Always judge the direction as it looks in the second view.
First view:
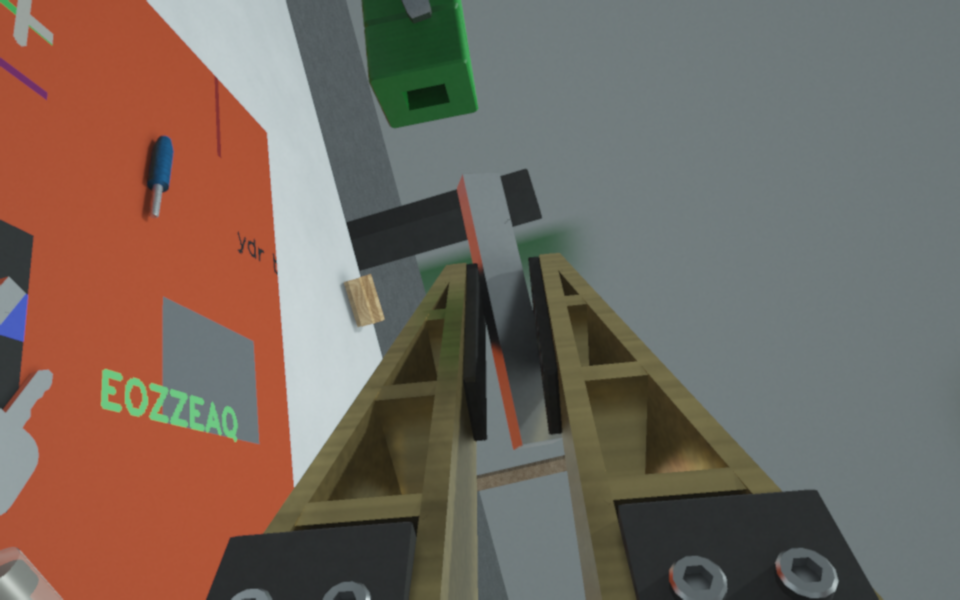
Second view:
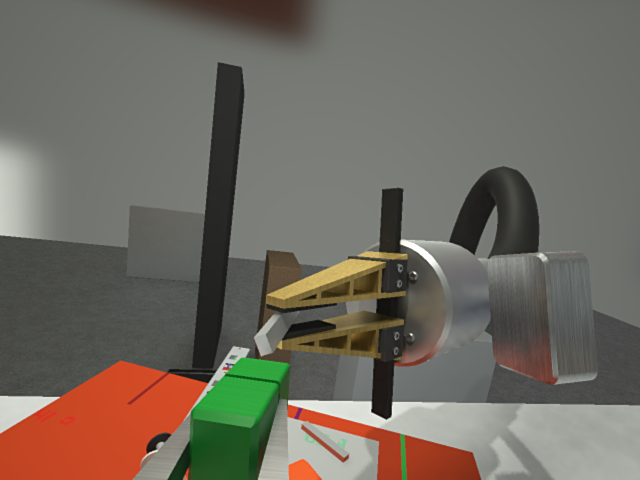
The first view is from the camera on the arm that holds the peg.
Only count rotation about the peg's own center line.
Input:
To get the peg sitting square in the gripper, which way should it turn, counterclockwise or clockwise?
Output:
Clockwise
